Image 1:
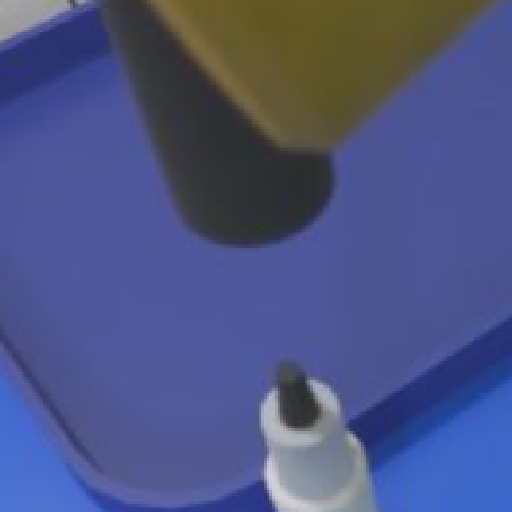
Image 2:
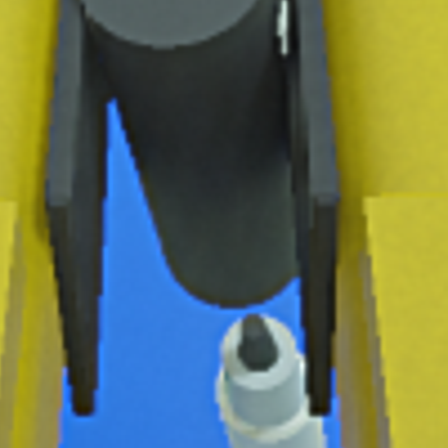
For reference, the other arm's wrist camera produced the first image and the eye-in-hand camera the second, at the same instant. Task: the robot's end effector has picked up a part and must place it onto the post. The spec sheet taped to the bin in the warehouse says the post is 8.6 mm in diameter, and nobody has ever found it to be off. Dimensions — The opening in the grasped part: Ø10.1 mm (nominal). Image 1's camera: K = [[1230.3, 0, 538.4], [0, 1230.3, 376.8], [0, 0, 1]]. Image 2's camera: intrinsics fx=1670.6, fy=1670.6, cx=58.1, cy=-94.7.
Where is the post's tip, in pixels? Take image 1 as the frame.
(287, 371)

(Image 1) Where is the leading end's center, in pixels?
(253, 184)

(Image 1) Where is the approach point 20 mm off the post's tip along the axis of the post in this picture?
(249, 242)

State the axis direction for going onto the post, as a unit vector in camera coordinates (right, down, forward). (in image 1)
[-0.02, 0.52, 0.86]

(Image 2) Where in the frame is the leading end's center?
(234, 240)

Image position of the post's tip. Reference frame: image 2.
(253, 325)

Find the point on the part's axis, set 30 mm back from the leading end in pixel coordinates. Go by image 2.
(196, 74)

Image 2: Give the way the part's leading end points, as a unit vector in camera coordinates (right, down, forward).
[0.18, 0.56, 0.81]

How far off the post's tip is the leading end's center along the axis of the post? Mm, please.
25.6 mm

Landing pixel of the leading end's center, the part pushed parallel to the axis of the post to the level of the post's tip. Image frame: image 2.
(256, 342)

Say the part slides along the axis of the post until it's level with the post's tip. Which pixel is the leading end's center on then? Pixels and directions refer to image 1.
(301, 359)

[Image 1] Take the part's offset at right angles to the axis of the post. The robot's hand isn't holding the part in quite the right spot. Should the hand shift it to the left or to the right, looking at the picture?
It should shift it to the left.

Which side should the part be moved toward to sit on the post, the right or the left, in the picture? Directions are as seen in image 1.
left

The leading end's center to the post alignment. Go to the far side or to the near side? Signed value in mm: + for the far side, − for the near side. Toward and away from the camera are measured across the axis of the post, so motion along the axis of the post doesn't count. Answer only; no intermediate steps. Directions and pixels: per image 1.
-0.9

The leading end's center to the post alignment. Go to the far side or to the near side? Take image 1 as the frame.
near side
